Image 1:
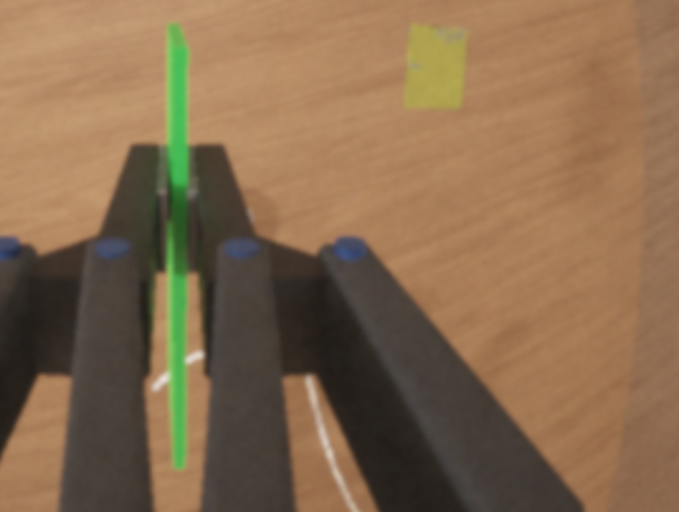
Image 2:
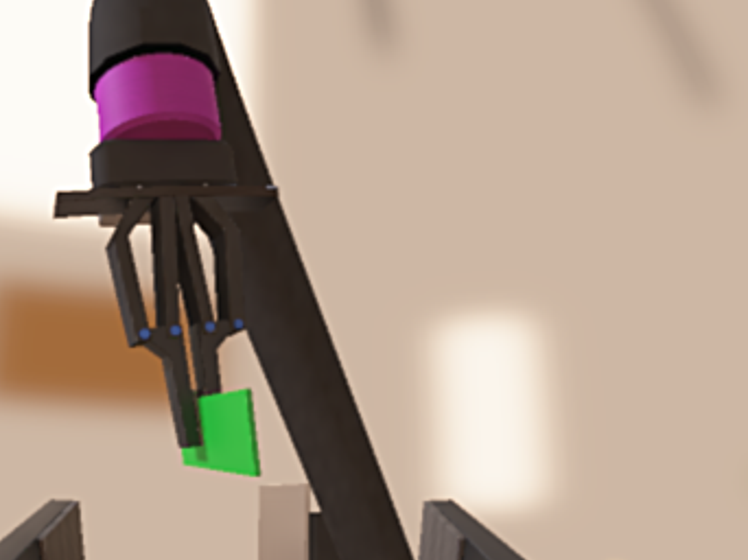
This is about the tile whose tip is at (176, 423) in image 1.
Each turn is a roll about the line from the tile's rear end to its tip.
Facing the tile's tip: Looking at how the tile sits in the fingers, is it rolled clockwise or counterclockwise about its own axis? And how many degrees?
2° clockwise
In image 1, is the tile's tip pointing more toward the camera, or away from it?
Away
